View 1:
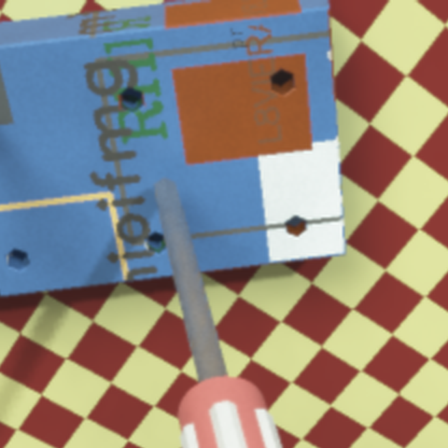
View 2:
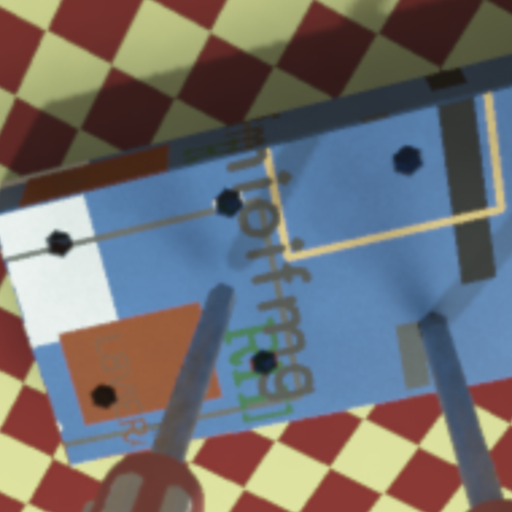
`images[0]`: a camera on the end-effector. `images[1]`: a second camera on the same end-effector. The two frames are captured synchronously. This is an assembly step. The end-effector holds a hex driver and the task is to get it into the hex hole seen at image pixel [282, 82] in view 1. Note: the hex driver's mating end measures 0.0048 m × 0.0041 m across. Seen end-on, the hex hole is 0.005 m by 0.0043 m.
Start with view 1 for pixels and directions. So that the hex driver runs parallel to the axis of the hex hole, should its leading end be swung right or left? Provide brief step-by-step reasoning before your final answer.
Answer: Leading end at (164, 187)
50 mm back along its center line: (200, 327)
If it were straight, that would be at (163, 311)
The difference has a component of 34.4 px right
At about 6.14 px/mm, that's 34.4 / 6.14 = 5.6 mm
Its tail end leans asin(5.6 / 50) = 6° that way, so its leading end points left
So: right

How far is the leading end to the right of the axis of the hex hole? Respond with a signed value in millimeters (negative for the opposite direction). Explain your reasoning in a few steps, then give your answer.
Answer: Leading end at (164, 187), hex hole at (282, 82)
Gap along the axis ≈ 4.8 mm
Pushed straight in, it lands at (165, 178)
Its miss has a component of 125.9 px left
Scale that way ≈ 5.13 px/mm
Offset = 125.9 / 5.13 = 24.5 mm
So: -24.5

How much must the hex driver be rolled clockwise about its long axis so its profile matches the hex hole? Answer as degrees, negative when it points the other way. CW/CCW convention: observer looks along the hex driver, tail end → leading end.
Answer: -5

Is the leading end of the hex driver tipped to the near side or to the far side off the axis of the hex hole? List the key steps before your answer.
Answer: If it were straight, the hex driver would be seen about 23° from end-on
It's seen about 27° from end-on
Its tail end leans 27 - 23 = 4° to the far side, so its leading end points to the near side
So: near side

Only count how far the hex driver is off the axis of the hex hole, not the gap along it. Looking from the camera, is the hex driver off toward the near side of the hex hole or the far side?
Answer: Far side
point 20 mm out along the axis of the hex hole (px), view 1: (291, 119)
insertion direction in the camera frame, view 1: [-0.09, -0.62, 0.78]
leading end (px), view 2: (223, 295)
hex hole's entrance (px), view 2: (103, 396)
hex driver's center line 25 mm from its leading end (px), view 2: (203, 352)
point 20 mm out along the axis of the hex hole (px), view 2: (95, 450)
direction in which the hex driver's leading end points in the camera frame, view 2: [0.22, -0.50, 0.84]
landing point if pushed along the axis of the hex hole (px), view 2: (223, 284)

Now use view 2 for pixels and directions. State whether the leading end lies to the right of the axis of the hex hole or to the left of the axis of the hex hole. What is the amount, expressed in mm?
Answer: right, 19.3 mm

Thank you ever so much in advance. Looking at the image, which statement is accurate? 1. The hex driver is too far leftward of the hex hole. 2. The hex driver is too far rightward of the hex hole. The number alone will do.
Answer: 2

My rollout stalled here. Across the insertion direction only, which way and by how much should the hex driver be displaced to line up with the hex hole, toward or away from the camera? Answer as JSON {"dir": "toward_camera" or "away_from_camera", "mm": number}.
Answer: {"dir": "away_from_camera", "mm": 22.6}

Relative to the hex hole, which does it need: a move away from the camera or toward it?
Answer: away
